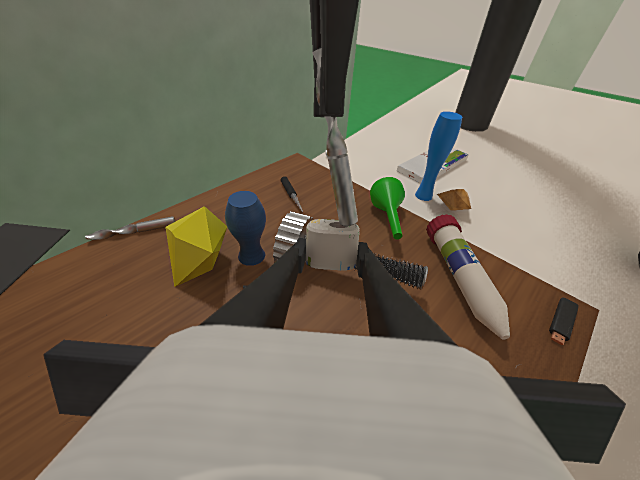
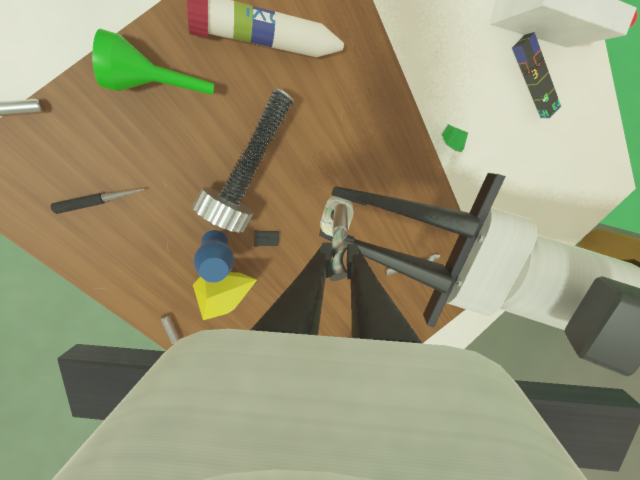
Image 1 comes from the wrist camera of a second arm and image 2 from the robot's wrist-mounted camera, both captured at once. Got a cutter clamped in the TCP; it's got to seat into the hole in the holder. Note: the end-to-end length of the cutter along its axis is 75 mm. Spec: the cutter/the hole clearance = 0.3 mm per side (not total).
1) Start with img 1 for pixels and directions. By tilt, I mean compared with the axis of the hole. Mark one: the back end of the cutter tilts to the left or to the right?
left
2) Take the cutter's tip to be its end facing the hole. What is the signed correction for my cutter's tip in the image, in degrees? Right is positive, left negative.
-13°
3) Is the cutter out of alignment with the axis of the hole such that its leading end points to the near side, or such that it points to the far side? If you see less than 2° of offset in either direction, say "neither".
far side
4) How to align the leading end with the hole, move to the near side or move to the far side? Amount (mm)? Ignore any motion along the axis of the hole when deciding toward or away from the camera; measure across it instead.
far side, 1 mm
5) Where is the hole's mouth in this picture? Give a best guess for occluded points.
(338, 225)
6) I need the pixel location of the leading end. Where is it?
(348, 223)
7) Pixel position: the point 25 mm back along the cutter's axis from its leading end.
(340, 173)
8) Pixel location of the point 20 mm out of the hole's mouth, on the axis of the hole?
(341, 185)
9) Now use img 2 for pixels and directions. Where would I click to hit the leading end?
(340, 209)
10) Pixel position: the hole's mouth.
(337, 215)
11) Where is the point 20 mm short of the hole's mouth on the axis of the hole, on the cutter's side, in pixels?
(336, 221)
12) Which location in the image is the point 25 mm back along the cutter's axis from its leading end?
(340, 226)
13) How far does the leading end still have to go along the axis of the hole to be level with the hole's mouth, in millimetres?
1 mm
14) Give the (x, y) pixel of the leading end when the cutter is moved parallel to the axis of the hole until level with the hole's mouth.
(340, 209)
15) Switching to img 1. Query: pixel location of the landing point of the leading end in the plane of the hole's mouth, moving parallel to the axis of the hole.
(348, 226)
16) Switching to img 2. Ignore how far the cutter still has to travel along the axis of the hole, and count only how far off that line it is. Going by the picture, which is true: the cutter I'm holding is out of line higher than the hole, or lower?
higher
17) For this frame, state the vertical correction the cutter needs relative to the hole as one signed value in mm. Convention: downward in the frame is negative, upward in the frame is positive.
-4 mm
